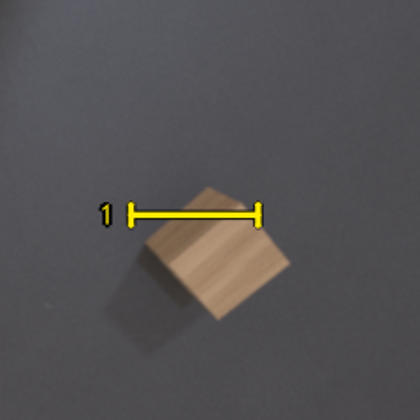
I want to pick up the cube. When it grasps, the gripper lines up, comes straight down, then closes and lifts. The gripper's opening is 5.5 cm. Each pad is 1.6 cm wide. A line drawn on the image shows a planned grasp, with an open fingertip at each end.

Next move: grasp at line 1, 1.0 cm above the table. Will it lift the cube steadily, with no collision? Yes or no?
No
